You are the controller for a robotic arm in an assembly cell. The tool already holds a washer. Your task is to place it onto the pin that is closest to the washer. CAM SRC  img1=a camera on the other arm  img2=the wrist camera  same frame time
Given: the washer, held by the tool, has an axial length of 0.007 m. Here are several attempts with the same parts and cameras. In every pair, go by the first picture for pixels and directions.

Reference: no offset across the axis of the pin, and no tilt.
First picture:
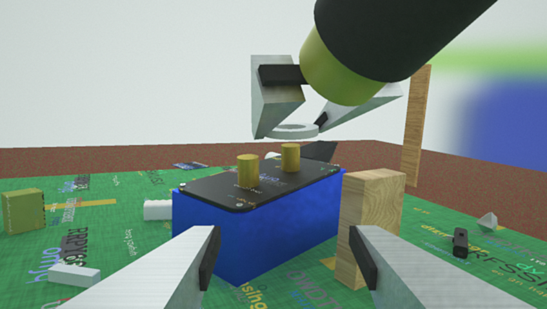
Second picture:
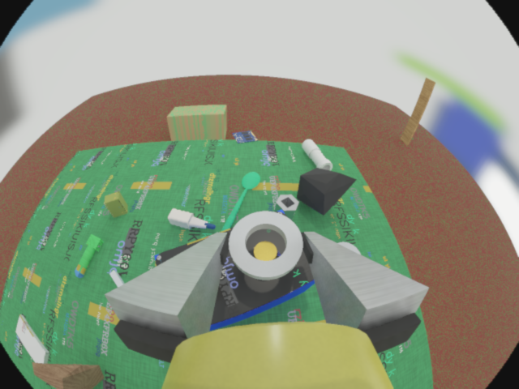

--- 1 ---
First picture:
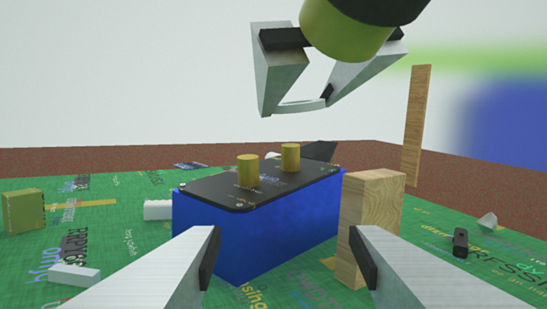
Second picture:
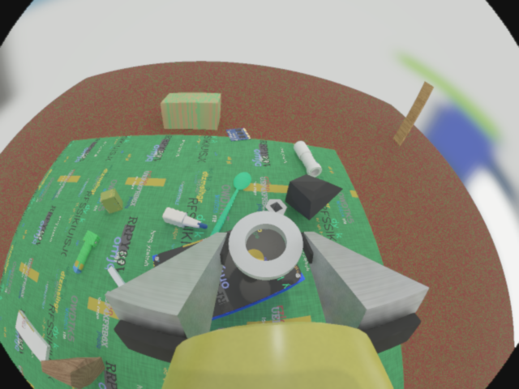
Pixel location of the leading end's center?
[297, 110]

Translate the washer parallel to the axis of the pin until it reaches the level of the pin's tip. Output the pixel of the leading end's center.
[297, 144]
